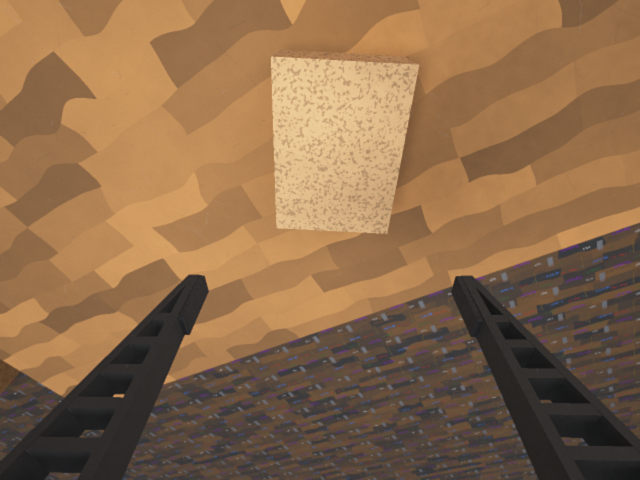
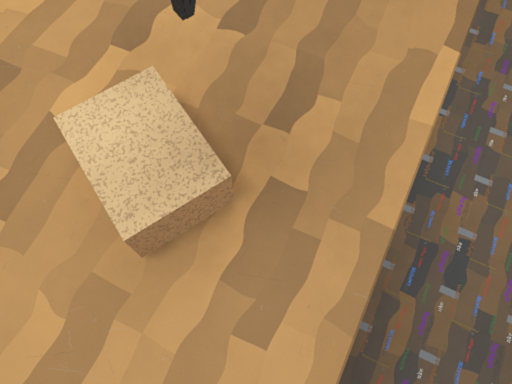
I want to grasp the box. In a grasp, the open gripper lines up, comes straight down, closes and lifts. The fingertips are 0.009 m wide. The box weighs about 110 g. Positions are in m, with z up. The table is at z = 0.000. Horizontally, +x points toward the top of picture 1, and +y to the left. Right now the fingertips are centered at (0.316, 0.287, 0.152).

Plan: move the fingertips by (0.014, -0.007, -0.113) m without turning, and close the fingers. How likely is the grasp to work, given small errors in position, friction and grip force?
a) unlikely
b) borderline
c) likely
c

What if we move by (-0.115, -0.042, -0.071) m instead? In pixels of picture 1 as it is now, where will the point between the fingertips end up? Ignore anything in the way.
(379, 334)

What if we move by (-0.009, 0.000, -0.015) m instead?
(328, 276)

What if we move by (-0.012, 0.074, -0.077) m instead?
(212, 215)

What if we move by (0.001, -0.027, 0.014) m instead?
(400, 308)

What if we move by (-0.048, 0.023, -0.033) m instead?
(287, 307)

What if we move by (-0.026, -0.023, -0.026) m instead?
(372, 289)

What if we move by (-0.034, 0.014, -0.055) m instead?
(305, 265)

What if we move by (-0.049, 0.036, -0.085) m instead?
(276, 254)
